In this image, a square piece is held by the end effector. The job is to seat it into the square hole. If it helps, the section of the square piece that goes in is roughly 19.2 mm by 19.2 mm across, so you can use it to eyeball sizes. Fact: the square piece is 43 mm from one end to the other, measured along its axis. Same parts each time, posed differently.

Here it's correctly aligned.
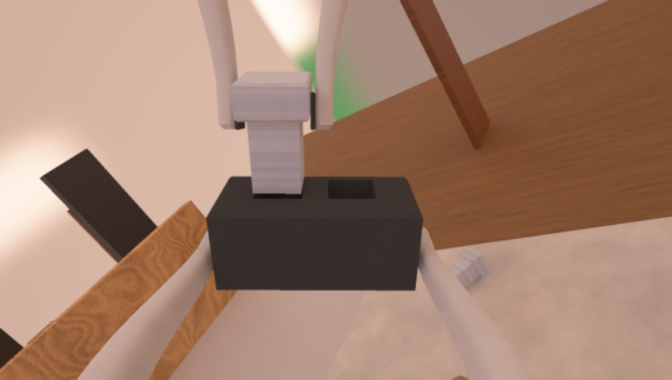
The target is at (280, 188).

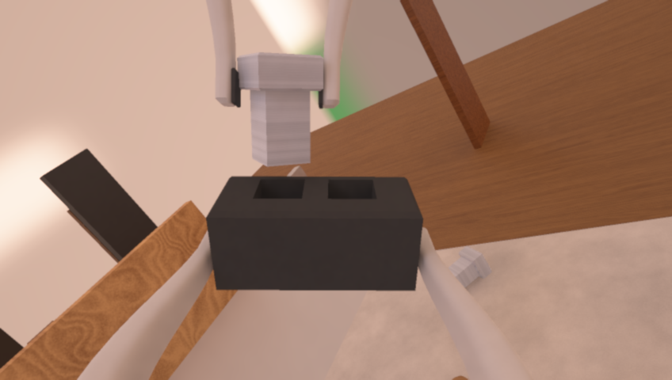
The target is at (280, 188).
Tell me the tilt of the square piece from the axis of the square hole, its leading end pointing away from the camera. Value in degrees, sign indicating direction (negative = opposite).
-10

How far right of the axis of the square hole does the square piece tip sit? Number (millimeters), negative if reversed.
0.8

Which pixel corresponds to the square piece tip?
(280, 160)

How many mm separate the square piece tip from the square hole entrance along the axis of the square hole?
8.5 mm

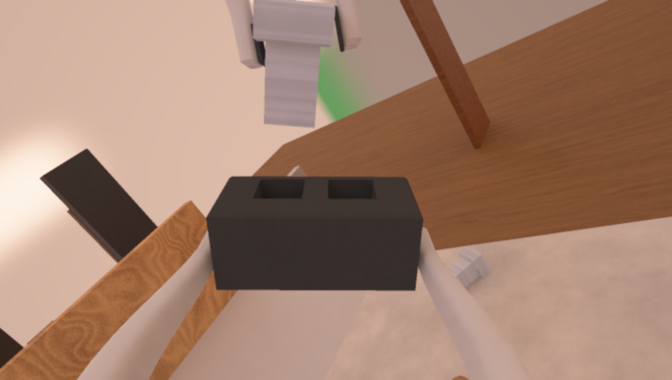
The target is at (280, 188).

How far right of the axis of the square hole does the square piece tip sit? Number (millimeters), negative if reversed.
5.6

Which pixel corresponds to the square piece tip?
(290, 119)

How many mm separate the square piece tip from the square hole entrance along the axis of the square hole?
28.4 mm

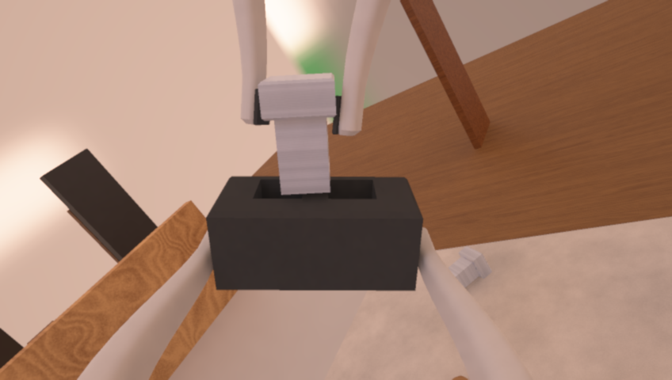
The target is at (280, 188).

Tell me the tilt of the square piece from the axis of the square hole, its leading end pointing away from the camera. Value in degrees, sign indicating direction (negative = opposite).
-5

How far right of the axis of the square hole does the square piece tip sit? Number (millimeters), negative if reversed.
11.2

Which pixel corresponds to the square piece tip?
(307, 185)

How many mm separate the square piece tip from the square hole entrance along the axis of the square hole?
2.1 mm

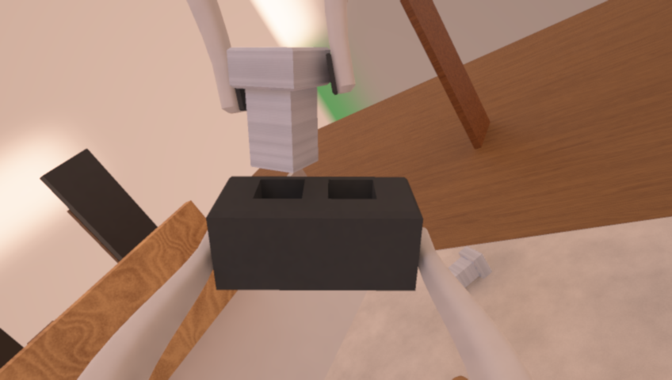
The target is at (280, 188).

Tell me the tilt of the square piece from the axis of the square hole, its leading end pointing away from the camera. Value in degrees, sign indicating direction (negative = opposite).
-5

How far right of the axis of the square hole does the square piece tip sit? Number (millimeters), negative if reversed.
2.5

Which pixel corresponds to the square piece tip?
(285, 163)

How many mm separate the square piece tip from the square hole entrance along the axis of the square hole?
13.0 mm

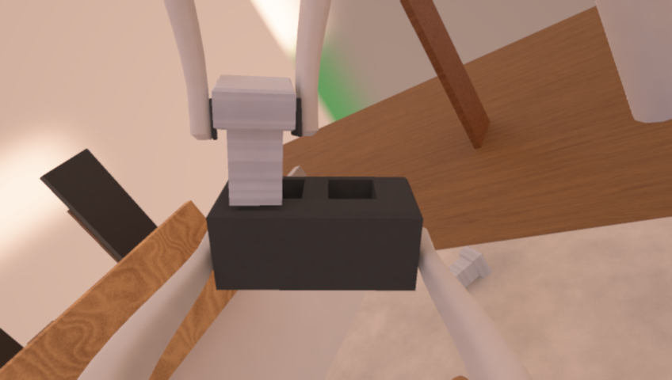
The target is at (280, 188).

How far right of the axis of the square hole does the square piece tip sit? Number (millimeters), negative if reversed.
-9.8

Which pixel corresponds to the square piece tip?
(256, 194)

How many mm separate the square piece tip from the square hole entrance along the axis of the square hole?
2.3 mm

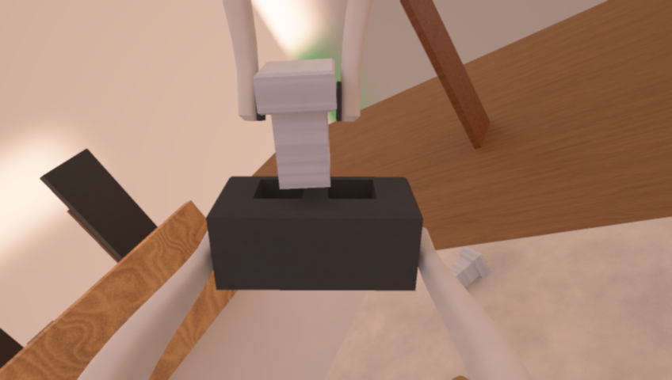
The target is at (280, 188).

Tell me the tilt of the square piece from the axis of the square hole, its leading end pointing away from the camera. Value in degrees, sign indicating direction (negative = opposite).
1

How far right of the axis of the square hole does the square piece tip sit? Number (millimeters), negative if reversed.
10.9

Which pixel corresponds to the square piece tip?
(306, 177)

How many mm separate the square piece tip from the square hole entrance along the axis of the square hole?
7.4 mm

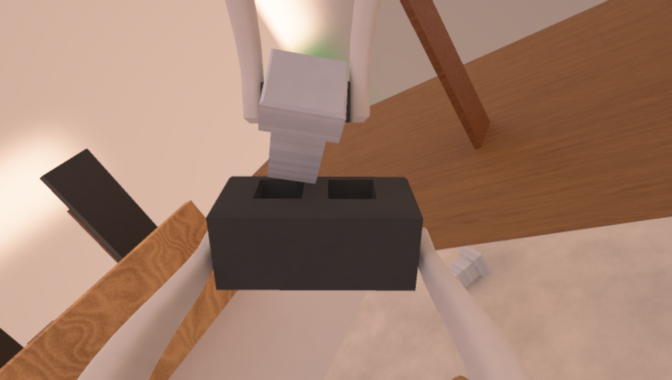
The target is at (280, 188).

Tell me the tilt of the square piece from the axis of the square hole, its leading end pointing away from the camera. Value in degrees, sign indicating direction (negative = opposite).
32

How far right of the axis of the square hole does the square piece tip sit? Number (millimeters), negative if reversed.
6.2

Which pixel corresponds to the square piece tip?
(294, 161)

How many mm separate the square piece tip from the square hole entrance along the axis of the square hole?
11.8 mm
